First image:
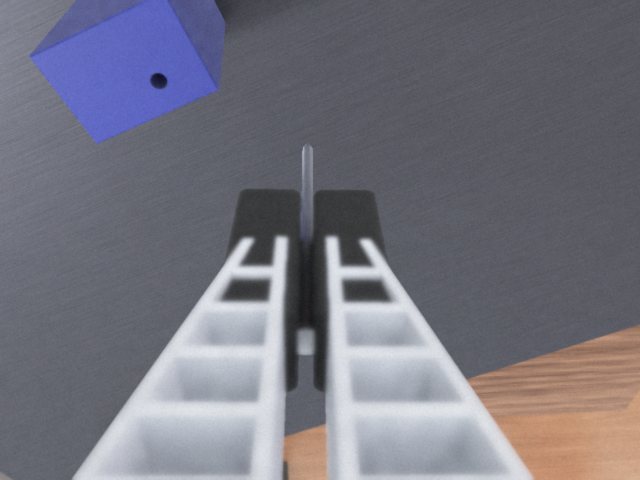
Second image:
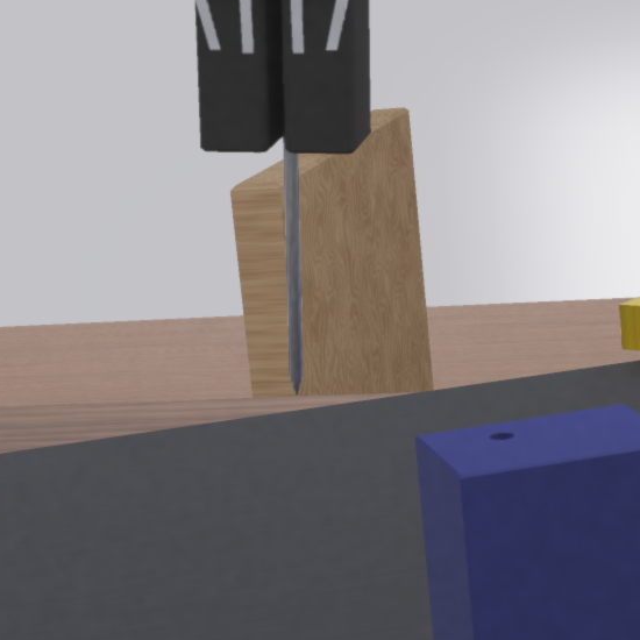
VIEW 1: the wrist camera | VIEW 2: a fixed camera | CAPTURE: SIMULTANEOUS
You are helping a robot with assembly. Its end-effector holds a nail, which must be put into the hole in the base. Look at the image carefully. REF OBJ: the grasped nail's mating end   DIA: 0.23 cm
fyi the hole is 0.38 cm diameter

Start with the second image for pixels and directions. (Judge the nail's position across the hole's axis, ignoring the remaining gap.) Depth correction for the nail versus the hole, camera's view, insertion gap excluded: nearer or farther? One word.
nearer
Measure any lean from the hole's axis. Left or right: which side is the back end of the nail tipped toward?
Right
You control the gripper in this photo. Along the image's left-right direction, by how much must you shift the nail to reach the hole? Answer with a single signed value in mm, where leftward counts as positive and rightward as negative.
-30.1 mm
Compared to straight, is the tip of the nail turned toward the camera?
No
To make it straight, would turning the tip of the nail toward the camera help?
Yes
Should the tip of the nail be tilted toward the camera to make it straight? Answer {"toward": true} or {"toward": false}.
{"toward": true}
